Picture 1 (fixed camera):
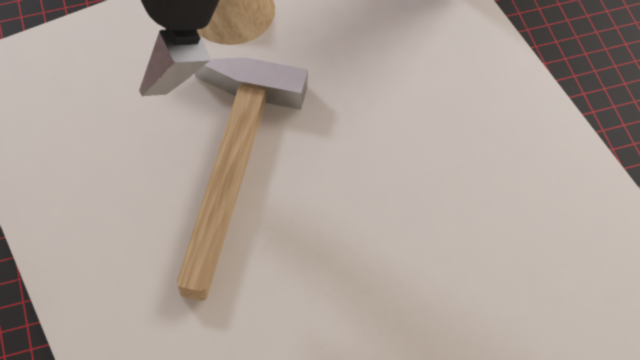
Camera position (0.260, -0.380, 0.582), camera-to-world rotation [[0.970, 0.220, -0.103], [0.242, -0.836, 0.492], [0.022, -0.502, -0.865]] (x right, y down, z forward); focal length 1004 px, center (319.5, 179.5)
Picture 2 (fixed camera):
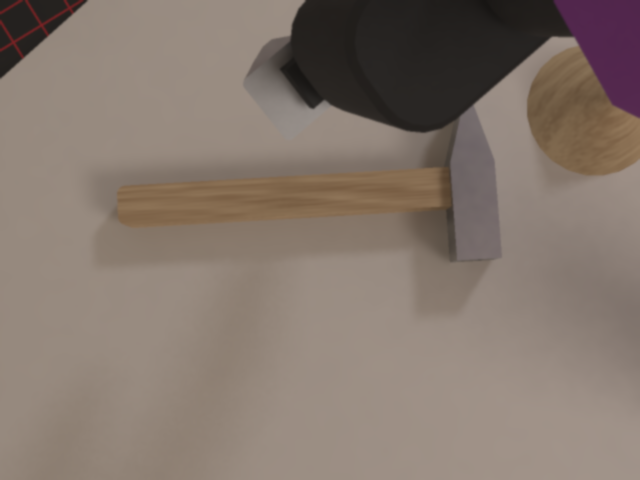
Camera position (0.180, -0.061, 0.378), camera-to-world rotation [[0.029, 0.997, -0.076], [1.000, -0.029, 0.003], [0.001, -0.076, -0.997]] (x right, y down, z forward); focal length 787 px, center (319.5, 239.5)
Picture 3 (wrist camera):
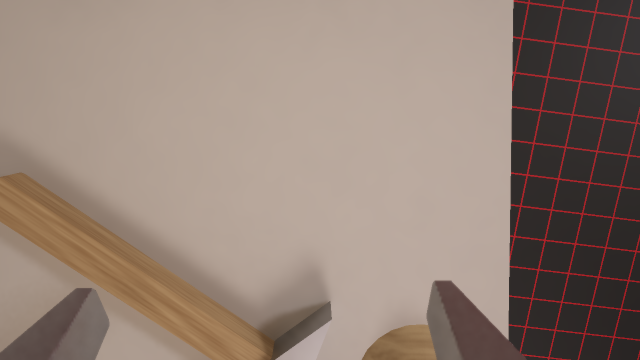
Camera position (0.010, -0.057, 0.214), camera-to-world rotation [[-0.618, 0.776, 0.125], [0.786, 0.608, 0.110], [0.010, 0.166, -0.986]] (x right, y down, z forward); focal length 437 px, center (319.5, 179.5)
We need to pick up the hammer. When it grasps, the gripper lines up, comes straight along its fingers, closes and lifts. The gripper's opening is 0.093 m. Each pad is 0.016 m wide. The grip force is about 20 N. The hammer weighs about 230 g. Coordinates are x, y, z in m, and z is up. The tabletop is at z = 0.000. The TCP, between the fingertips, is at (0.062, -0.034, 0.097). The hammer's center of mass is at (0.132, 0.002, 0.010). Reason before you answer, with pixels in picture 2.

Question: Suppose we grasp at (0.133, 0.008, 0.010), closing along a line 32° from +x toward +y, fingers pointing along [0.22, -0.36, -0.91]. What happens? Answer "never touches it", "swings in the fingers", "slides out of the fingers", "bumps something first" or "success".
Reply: Open fingertips: (407, 113) and (519, 276)
Their height above the table: 0.010 m
Way in: clear.
The fingers overlap it by 0.015 m from their tips.
Width at the pads: 0.061 m
Once gripped, the pads press on it about 20° from head-on.
Weight: about 230 g
Center of mass: (449, 193)
The pads can hold that.
Answer: success
